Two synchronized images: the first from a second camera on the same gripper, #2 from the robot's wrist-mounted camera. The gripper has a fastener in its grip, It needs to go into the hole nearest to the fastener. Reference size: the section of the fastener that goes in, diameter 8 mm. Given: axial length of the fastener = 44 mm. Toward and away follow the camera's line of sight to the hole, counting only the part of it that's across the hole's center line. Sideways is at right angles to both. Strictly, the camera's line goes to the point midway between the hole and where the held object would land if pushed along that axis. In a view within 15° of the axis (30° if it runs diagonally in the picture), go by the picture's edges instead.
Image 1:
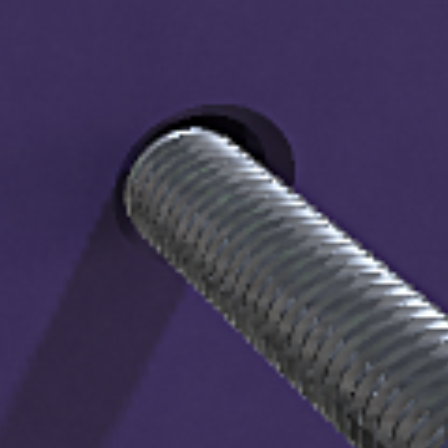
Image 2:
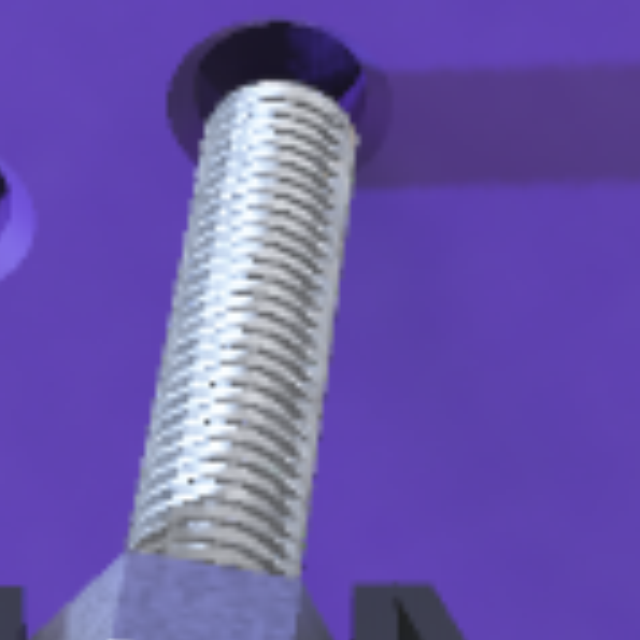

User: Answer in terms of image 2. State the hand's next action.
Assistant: Tilt the fastener's rear end 4.6° right and 2.7° away from the camera, pivoting on its tip. Shift the fastener 1.7 mm towards the camera. Then slide it straight in.
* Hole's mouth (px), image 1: [203, 186]
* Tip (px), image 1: [182, 183]
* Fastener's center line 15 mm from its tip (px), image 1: [296, 287]
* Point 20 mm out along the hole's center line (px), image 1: [336, 349]
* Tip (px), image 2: [281, 139]
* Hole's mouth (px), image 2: [279, 107]
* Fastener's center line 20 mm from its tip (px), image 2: [240, 396]
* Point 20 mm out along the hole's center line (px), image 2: [271, 379]
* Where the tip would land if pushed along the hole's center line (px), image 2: [282, 133]
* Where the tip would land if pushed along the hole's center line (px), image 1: [179, 180]
